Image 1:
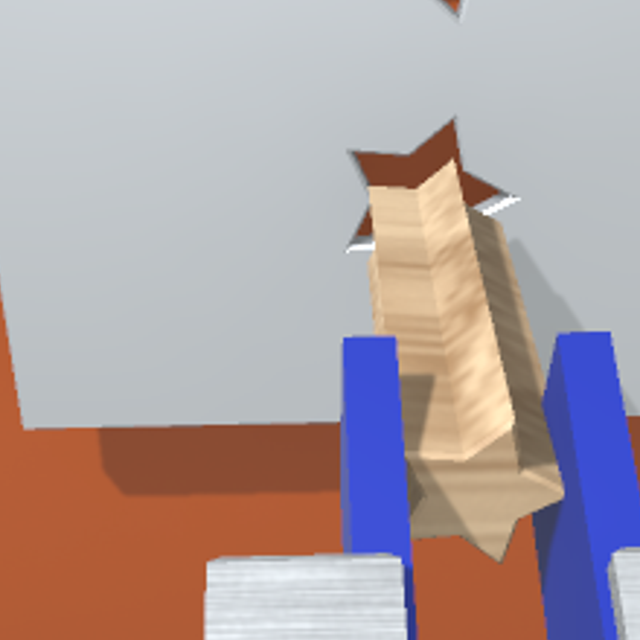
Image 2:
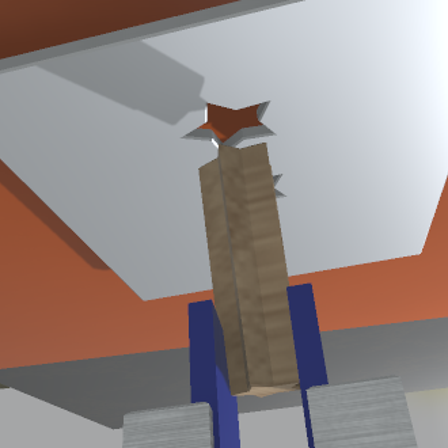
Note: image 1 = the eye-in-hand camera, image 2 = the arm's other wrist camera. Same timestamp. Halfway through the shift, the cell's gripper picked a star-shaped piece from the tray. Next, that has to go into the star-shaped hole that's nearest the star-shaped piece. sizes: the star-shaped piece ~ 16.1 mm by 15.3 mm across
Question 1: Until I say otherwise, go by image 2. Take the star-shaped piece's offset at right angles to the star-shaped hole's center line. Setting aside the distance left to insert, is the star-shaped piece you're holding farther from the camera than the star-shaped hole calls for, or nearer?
Farther
